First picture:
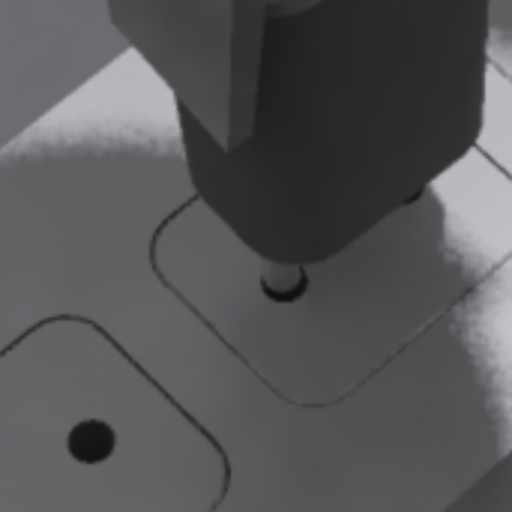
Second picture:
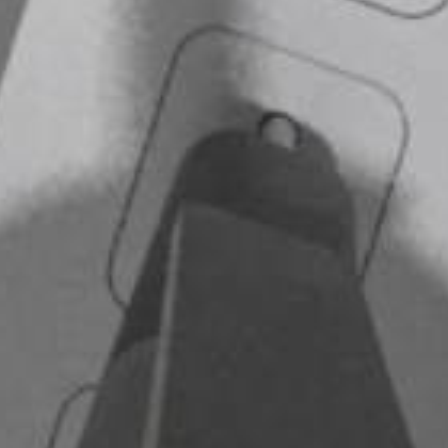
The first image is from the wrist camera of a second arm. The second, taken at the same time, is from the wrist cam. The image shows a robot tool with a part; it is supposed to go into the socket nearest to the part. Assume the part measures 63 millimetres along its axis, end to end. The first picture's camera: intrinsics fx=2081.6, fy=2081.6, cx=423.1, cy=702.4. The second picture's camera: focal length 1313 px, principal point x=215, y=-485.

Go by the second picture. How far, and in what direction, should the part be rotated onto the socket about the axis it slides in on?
2 degrees counterclockwise
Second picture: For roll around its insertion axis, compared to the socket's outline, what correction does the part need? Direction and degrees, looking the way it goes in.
Counterclockwise 2°
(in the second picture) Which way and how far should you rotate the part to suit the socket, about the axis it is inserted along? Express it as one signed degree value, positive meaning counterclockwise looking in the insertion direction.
+2°
